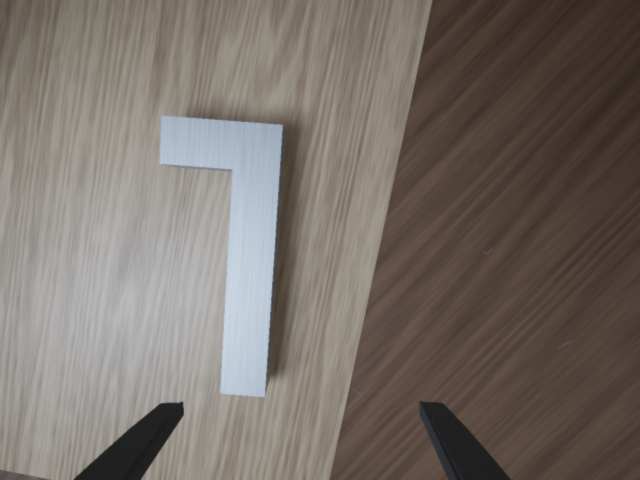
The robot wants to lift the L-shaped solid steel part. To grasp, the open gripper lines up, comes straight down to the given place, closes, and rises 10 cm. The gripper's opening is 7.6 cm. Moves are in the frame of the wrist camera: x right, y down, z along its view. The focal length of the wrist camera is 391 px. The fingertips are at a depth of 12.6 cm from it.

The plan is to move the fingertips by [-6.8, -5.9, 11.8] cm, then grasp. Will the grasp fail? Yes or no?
Yes

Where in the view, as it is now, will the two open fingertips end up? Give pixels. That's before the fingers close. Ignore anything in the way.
[141, 232] and [262, 231]
